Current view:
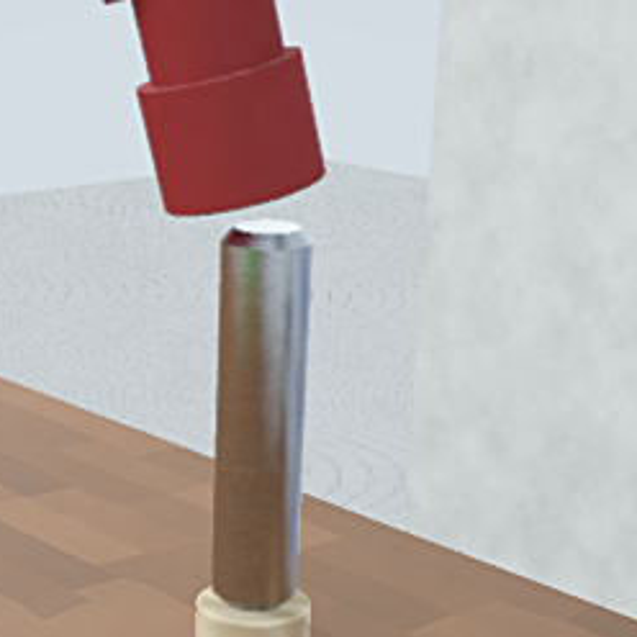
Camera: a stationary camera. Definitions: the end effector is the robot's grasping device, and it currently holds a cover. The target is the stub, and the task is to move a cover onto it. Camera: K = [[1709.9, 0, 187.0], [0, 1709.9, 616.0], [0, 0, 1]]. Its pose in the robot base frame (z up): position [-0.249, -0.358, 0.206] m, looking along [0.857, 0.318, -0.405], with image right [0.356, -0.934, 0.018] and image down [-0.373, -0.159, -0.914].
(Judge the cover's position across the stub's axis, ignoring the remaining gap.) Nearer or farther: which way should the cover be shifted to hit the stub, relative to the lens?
Nearer

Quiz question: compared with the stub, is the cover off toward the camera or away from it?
Away from it

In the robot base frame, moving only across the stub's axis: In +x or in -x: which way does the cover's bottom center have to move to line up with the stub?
-x

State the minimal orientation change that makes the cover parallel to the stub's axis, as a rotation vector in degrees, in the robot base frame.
[13, 6, 0]

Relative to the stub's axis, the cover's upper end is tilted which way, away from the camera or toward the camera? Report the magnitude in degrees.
toward, 1°

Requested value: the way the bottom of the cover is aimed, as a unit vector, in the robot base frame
[0.10, -0.23, -0.97]

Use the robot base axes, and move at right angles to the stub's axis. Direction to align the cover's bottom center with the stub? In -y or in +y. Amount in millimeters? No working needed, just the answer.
-y, 5.0 mm

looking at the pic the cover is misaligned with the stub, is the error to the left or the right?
to the left

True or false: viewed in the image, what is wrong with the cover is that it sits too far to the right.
False

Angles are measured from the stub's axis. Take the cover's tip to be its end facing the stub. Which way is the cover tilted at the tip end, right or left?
Right

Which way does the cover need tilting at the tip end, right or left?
Left

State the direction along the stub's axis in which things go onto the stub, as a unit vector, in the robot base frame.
[0.00, 0.00, -1.00]

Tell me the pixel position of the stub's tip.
(267, 226)

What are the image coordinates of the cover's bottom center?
(245, 192)

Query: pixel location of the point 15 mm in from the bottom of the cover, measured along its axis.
(222, 88)

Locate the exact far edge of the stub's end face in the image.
(267, 220)

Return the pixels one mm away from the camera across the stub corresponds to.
1.4

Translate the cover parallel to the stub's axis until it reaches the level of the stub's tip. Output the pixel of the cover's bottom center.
(244, 218)
